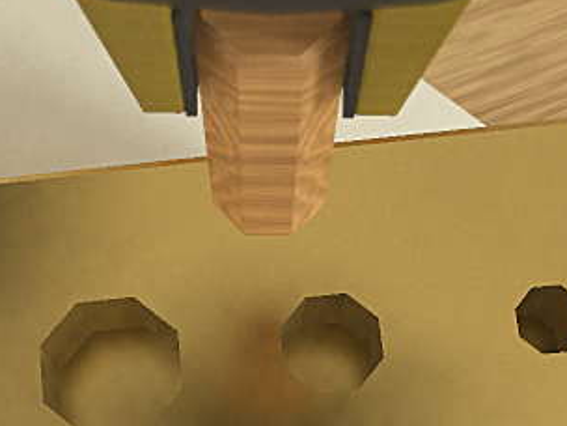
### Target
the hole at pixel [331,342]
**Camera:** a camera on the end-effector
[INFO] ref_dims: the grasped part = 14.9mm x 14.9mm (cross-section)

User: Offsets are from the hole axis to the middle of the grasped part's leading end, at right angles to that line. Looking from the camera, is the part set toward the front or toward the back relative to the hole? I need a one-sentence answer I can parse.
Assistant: It is set toward the back.
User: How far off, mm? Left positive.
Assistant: 12.0 mm
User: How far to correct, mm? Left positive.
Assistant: -12.0 mm
